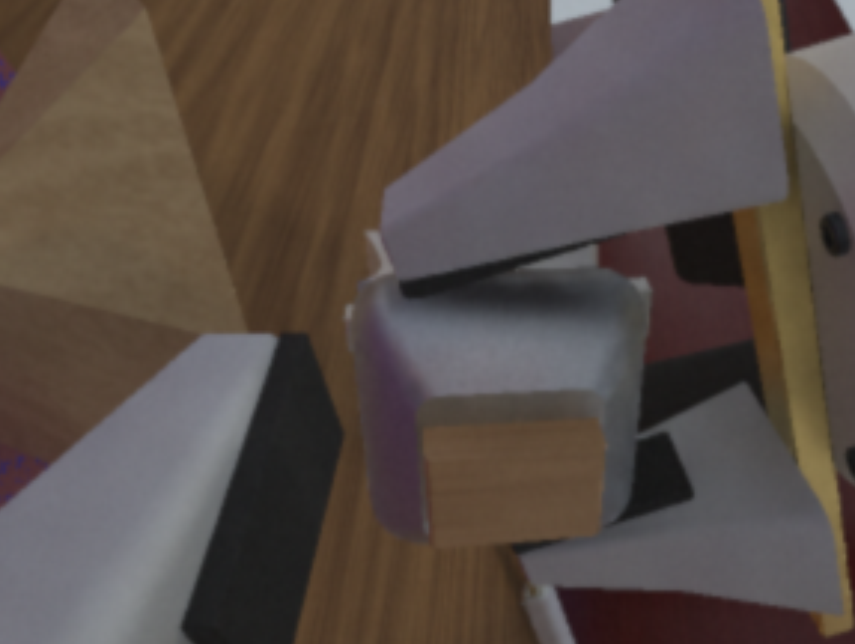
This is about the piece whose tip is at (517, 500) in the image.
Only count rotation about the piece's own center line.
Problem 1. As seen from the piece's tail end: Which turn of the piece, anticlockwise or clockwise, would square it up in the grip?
Clockwise
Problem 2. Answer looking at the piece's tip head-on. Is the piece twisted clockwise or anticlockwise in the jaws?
Clockwise
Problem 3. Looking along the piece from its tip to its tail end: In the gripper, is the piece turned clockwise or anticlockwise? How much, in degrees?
Clockwise, 17°
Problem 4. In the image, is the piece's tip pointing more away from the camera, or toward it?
Toward
